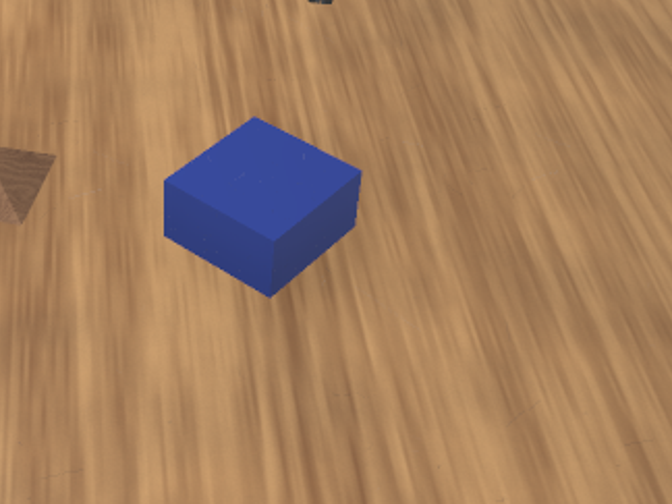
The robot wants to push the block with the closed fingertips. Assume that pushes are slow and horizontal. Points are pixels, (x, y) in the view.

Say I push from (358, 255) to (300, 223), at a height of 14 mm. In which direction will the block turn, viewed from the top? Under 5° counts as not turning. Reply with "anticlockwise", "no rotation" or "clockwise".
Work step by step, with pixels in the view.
In the view, it goes mostly left.
The center of mass is at (261, 203).
The push's line passes through the center of mass.
Pushing left, through the center of mass, slides it with almost no turn.
Answer: no rotation
